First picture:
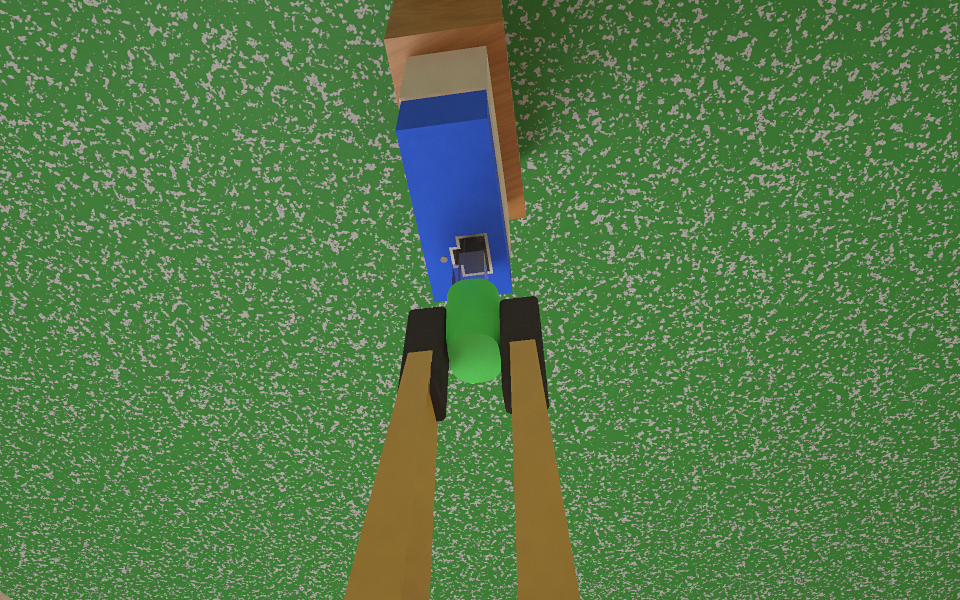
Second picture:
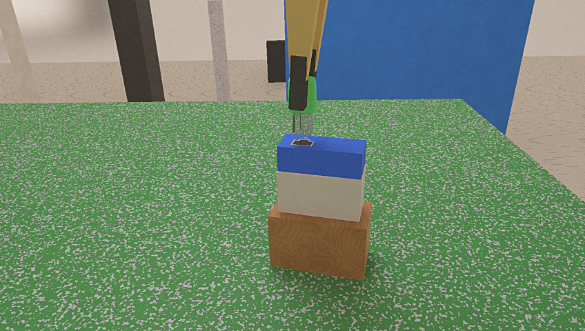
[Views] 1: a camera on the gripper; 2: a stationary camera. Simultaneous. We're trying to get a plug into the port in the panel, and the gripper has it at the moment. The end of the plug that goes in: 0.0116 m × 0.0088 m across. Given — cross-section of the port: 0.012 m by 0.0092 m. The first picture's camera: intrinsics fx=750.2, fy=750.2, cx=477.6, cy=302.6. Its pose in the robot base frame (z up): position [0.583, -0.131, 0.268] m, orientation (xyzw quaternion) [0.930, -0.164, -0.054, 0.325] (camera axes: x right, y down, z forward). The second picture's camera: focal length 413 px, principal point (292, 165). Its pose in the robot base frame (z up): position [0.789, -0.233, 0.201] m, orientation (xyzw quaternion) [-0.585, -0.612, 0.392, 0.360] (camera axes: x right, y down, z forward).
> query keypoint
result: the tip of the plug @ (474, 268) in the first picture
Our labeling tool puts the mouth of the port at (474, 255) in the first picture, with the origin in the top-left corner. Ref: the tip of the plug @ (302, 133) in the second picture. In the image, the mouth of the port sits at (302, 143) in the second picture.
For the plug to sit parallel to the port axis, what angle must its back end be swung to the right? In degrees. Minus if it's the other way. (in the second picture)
0
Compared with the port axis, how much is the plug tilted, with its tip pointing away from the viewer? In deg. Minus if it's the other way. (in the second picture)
0
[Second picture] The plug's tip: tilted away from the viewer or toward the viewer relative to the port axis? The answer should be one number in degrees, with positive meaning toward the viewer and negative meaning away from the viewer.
0
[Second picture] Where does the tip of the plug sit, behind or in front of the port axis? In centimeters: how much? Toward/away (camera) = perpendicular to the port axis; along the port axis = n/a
0.00 cm
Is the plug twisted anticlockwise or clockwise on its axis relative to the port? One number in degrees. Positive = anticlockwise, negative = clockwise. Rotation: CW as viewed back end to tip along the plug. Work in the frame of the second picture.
0
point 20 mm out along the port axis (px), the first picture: (474, 300)
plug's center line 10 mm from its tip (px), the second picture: (302, 118)
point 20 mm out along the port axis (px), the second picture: (302, 113)
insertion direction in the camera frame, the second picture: [0.02, 0.90, 0.43]
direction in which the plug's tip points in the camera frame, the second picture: [0.02, 0.90, 0.43]
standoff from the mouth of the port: 0.66 cm
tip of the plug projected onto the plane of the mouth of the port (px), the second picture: (302, 143)
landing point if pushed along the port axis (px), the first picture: (474, 254)
